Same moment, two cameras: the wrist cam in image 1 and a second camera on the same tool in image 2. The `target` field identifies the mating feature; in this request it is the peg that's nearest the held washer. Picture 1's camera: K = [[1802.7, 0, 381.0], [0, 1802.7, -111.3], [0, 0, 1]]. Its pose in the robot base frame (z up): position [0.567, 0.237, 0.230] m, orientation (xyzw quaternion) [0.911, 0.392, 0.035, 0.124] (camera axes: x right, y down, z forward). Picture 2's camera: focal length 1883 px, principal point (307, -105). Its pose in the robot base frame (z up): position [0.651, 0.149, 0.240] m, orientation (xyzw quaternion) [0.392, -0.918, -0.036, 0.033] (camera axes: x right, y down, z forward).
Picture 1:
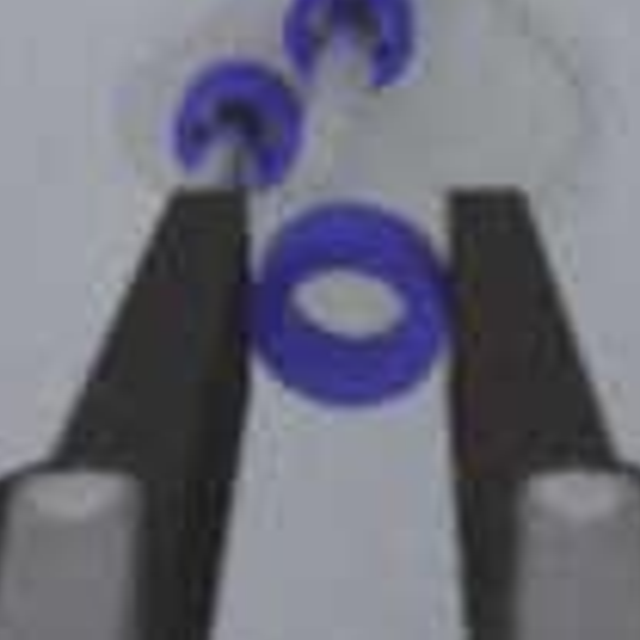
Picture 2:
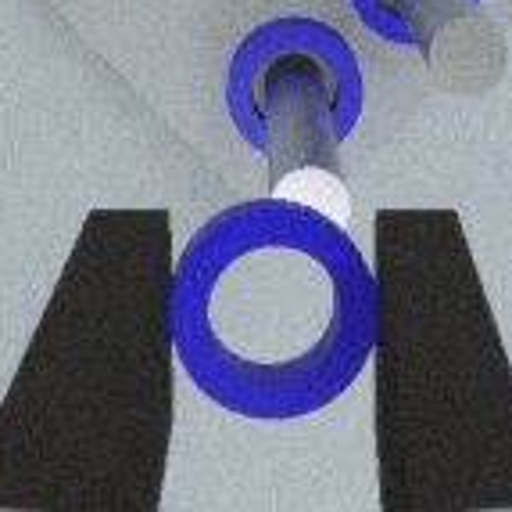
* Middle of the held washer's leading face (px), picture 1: (352, 283)
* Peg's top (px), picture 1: (321, 220)
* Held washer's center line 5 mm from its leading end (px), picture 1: (347, 316)
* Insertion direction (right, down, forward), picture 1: [0.03, -0.25, 0.97]
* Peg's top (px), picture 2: (310, 207)
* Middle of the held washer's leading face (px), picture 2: (269, 298)
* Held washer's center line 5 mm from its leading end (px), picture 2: (273, 310)
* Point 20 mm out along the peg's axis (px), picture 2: (318, 269)
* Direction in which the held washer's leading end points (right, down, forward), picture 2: [-0.08, 0.03, 1.00]
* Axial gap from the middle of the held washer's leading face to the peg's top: 18.9 mm
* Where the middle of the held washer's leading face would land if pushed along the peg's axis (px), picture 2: (267, 237)
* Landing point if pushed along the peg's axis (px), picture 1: (362, 194)
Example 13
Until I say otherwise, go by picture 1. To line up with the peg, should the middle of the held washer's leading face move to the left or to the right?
Left
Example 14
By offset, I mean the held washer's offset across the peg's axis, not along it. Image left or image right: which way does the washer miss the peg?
Image right
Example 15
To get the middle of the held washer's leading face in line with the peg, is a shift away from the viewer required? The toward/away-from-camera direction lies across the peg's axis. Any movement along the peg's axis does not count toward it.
Yes
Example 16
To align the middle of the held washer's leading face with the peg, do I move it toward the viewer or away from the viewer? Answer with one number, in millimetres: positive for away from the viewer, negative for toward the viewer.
3.3
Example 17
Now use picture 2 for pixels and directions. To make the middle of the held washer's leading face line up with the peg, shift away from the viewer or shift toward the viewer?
Toward
